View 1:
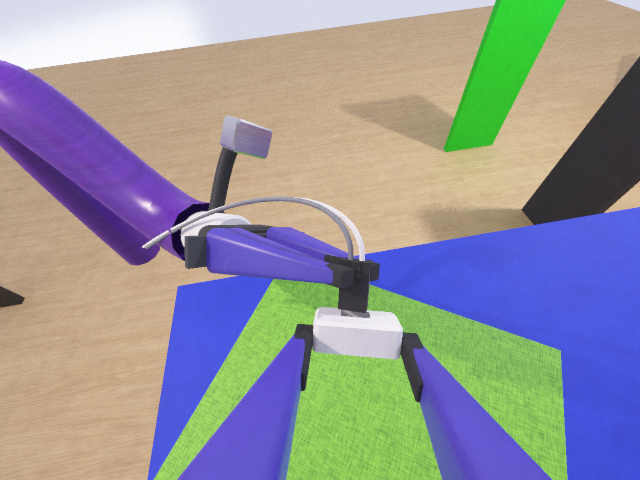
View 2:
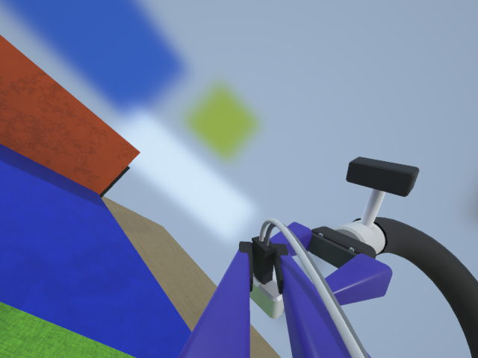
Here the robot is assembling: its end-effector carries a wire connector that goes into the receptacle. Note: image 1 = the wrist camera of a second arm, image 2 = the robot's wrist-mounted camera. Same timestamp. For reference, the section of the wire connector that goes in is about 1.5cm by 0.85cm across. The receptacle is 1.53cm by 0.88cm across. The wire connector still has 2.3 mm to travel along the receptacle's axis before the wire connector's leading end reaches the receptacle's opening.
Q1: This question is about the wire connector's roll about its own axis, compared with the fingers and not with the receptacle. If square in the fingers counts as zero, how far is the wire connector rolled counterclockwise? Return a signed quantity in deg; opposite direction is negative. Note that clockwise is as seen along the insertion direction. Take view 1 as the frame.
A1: 30.5
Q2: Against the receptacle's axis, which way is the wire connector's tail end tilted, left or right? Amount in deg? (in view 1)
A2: 0.0 deg
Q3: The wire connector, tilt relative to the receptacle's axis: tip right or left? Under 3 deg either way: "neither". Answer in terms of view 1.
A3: neither
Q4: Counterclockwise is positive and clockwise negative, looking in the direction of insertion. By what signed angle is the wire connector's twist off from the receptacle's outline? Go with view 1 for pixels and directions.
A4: -10.7°
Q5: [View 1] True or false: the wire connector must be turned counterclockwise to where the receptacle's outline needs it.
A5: True
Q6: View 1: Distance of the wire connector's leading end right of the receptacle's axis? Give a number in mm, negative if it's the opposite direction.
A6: -1.6
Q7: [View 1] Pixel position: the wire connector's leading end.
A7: (352, 308)
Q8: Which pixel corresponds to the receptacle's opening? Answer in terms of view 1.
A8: (355, 313)
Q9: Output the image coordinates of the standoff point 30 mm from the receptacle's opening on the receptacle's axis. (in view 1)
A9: (359, 258)
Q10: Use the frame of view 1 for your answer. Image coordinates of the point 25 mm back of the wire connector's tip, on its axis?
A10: (356, 263)
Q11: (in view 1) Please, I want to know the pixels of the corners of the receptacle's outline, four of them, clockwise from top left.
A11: (341, 309), (368, 312), (370, 318), (341, 316)
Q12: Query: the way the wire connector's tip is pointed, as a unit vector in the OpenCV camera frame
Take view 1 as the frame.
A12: [-0.05, 0.99, 0.15]
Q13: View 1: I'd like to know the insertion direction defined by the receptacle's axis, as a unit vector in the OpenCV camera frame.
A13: [-0.05, 0.99, 0.15]
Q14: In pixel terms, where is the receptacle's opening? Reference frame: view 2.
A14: (260, 275)
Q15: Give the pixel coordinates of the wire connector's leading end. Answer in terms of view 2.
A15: (261, 275)
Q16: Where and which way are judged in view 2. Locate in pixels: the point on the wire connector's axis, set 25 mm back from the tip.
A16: (263, 244)
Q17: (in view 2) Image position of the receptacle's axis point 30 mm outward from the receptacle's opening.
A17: (264, 239)
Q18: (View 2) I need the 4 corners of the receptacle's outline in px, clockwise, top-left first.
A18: (249, 272), (258, 267), (273, 279), (264, 285)
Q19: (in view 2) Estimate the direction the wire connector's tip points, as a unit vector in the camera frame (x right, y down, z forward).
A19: [-0.03, 0.95, 0.30]
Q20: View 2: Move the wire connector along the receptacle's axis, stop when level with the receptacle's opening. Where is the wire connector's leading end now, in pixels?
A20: (260, 277)
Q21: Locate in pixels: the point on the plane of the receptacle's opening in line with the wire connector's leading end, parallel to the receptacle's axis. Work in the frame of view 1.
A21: (352, 312)
